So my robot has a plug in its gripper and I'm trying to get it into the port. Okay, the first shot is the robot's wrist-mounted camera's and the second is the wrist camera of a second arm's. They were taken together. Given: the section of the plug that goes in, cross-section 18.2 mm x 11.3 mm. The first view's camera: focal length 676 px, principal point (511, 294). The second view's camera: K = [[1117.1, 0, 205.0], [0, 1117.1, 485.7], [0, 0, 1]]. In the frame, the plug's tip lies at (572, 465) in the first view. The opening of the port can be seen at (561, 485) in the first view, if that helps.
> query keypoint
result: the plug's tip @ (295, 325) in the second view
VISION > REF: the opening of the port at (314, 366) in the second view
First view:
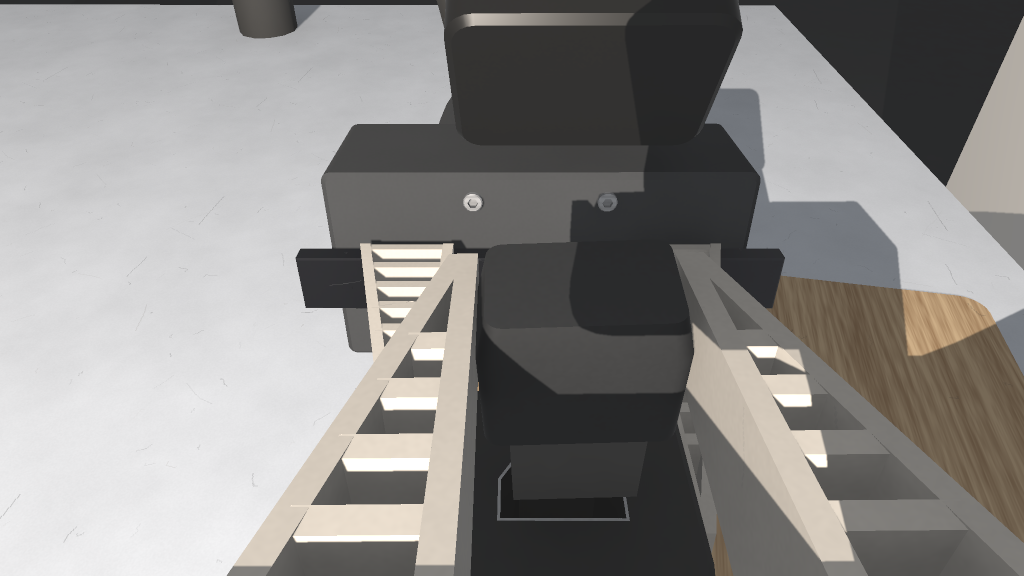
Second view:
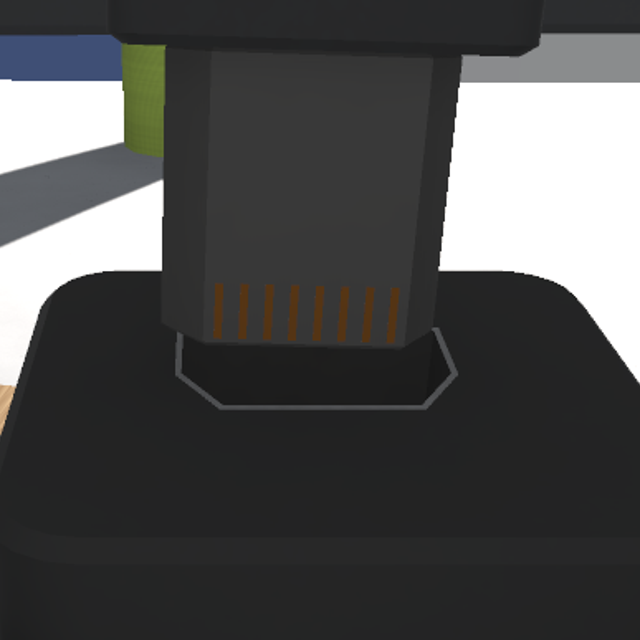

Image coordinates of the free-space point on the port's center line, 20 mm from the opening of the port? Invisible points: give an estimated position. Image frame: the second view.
(332, 69)

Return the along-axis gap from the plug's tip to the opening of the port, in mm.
4

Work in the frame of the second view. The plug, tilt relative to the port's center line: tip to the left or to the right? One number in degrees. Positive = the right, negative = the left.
-1

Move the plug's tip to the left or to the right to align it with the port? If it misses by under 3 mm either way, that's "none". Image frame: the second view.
none

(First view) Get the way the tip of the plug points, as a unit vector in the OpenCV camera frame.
[0.03, 0.70, 0.71]

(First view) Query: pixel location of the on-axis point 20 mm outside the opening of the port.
(566, 392)

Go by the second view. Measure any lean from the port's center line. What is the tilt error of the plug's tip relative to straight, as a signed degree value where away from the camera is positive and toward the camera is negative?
-10°

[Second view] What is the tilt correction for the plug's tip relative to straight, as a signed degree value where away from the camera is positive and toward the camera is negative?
+10°

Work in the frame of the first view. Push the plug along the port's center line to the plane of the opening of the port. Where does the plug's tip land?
(570, 480)

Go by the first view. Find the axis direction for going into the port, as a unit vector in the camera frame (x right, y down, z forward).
[0.00, 0.81, 0.58]

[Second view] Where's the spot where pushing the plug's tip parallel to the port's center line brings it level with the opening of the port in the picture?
(293, 372)

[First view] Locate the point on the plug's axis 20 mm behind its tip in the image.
(576, 386)

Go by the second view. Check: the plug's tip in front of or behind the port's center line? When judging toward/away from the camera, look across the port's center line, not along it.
in front
